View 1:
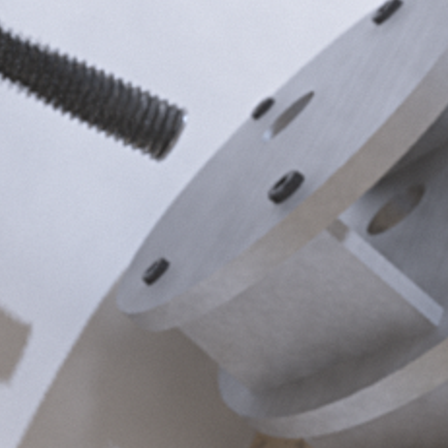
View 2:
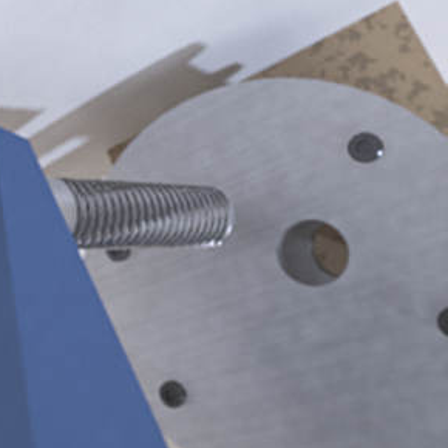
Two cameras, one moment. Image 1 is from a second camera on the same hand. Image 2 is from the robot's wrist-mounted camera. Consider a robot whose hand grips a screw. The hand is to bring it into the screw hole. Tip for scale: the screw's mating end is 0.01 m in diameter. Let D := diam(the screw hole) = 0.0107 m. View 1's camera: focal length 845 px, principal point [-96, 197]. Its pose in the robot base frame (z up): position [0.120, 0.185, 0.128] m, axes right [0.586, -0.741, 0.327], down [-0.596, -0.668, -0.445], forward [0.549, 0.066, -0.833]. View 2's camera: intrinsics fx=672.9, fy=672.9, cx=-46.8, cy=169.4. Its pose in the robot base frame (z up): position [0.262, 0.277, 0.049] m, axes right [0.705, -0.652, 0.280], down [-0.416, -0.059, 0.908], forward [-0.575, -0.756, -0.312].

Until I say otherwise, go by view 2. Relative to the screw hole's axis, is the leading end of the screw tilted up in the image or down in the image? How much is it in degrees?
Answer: 1 degree down
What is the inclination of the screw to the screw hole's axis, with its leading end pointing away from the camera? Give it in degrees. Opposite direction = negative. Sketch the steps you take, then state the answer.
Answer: If it were straight, the screw would be seen about 20° from end-on
It's seen about 36° from end-on
Its tail end leans 36 - 20 = 16° away from the camera, so its leading end points towards the camera
Answer: -16
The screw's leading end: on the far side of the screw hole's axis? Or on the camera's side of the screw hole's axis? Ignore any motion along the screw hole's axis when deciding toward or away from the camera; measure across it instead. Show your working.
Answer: View 2: leading end at [208, 216], screw hole at [311, 252]
View 1: leading end at [172, 136], screw hole at [287, 117]
Let g be the gap along the axis, d the offset away from view 2's camera, and s the offset downward in view 2
s ≈ -6.4 mm
In view 2 it looks 13.3 mm out along the axis: 0.23 g + 0.97 d + 0.11 s = 13.3
In view 1 it looks 10.3 mm out along the axis: 0.98 g - 0.11 d - 0.15 s = 10.3
Solving: g = 10.9 mm, d = 11.9 mm
Answer: far side
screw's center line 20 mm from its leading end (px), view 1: [61, 82]
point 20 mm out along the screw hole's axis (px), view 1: [189, 33]
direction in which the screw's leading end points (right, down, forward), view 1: [0.90, 0.44, -0.01]
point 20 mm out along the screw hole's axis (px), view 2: [275, 257]
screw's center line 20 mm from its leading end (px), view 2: [121, 214]
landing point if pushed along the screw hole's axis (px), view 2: [231, 217]
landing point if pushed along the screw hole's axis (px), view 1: [224, 181]
